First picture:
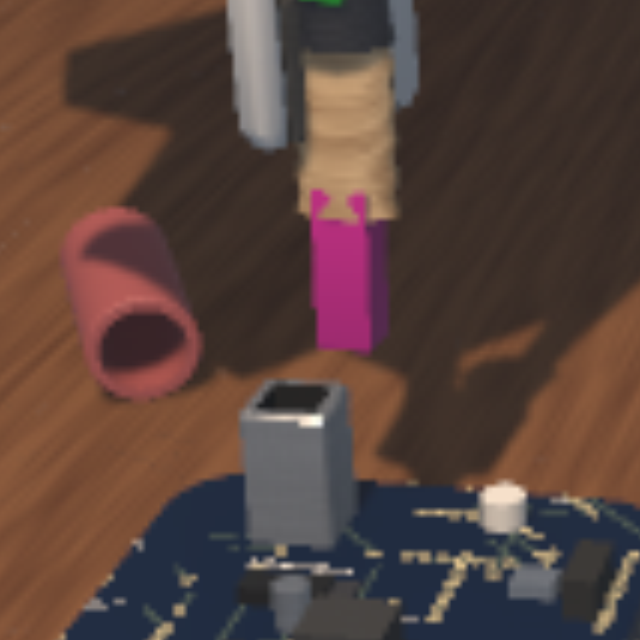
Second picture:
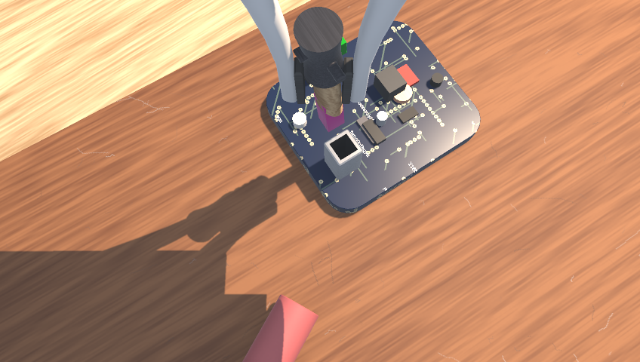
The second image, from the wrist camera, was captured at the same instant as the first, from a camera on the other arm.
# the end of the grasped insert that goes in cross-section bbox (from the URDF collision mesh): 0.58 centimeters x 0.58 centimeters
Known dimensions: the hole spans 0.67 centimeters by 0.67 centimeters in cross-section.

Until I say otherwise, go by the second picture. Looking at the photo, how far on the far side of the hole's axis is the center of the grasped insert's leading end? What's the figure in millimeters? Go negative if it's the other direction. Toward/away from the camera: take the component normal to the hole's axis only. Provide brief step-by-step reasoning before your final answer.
The second picture: lower end at [331, 120], hole at [343, 146]
The first picture: lower end at [353, 341], hole at [294, 398]
Let g be the gap along the axis, d the offset away from the second picture's camera, and s the offset to the right in the second picture
s ≈ -4.2 mm
In the second picture it looks 7.8 mm out along the axis: 0.37 g + 0.93 d + 0.03 s = 7.8
In the first picture it looks 5.6 mm out along the axis: 0.9 g - 0.36 d - 0.24 s = 5.6
Solving: g = 7.3 mm, d = 5.6 mm
Answer: +5.6
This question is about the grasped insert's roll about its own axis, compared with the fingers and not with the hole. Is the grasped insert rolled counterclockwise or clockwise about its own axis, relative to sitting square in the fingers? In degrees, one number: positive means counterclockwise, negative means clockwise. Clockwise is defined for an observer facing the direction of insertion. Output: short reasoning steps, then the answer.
Across its lower end, its midline runs from [323, 125] to [339, 115]
Square in the fingers, that would run from [322, 120] to [341, 120]
So it's rolled about 31° counterclockwise
Answer: +31
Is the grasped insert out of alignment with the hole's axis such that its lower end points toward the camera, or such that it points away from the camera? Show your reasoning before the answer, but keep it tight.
If it were straight, the grasped insert would be seen about 25° from end-on
It's seen about 23° from end-on
Its top leans 25 - 23 = 2° toward the camera, so its lower end points away from the camera
Answer: Away
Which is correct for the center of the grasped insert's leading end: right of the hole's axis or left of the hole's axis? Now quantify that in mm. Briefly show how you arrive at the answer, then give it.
Lower end at [331, 120], hole at [343, 146]
Gap along the axis ≈ 7.3 mm
Pushed straight in, it lands at [331, 130]
Its miss has a component of 13.0 px left
Scale that way ≈ 3.09 px/mm
Offset = 13.0 / 3.09 = 4.2 mm
Answer: Left, 4.2 mm
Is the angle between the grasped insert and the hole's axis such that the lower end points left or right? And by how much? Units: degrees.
Right, 4 degrees
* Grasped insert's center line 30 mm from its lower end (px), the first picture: [342, 68]
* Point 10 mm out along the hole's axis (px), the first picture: [287, 313]
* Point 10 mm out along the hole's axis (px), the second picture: [344, 134]
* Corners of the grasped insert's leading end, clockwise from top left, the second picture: [318, 117], [334, 108], [344, 123], [328, 132]
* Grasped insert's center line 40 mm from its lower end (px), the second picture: [321, 52]
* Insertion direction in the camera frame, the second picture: [0.01, 0.30, 0.96]
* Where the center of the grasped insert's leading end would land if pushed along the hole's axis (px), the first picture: [357, 402]
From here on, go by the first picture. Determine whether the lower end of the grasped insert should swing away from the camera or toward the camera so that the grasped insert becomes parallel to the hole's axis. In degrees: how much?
Away, 4 degrees
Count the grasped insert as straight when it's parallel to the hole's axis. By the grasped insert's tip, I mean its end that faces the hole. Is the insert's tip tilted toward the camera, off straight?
Yes.
